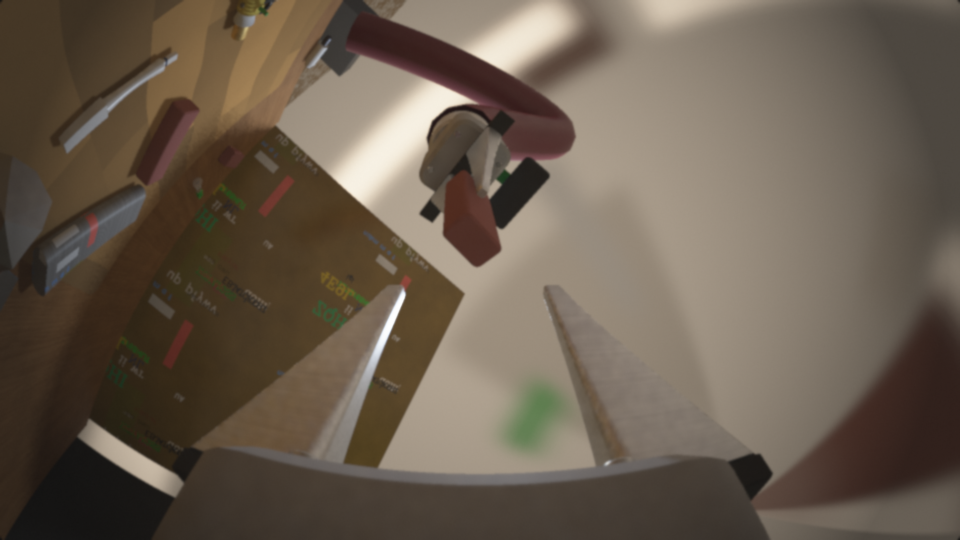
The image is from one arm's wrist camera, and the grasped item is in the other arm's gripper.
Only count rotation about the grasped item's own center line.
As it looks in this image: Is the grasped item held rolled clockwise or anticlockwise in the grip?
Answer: Clockwise
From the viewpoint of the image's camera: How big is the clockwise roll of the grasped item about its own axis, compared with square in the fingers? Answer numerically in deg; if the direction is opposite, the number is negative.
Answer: +12.5
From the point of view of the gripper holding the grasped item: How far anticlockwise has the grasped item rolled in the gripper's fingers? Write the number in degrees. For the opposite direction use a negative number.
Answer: +12.5
